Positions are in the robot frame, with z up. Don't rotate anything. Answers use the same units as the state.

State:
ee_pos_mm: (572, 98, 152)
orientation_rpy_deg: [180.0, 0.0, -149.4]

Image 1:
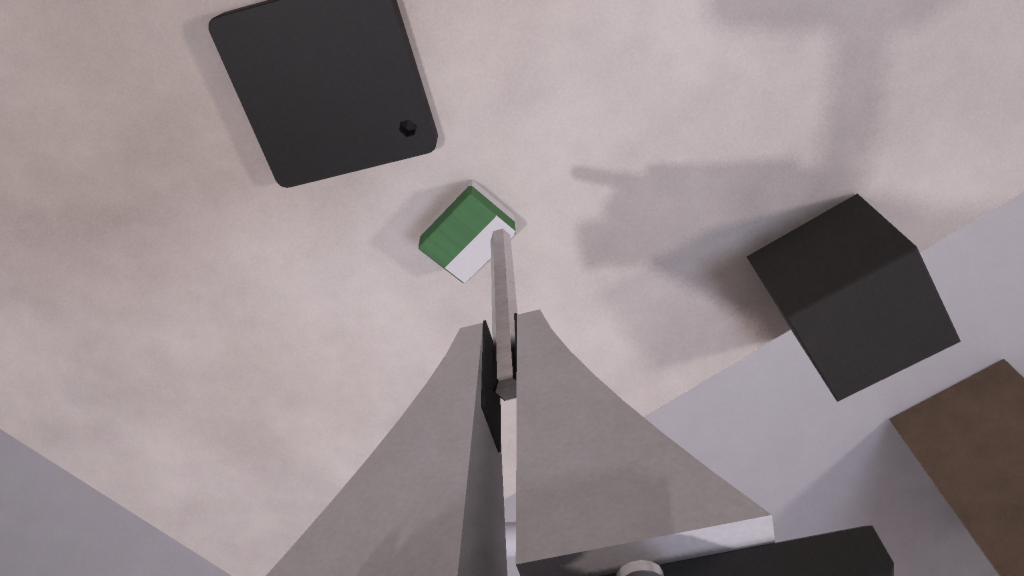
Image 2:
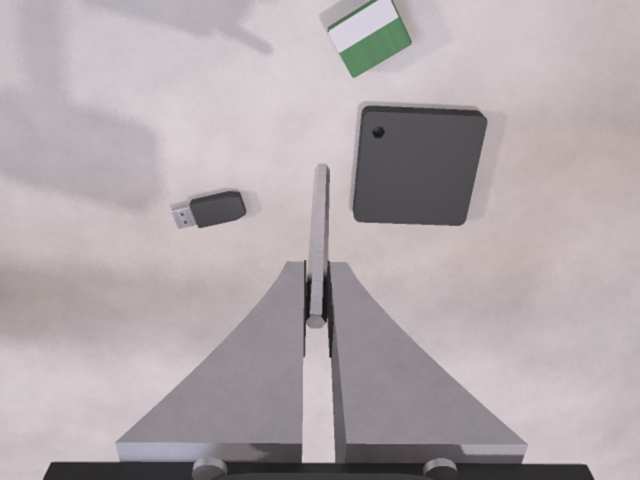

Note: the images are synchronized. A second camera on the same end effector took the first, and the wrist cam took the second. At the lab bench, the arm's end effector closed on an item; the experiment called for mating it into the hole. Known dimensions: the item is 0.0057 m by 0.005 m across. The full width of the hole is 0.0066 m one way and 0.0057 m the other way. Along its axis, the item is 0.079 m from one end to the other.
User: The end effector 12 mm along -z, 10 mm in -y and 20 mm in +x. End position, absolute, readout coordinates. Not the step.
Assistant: (592, 88, 140)

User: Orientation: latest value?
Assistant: [180.0, 0.0, -149.4]
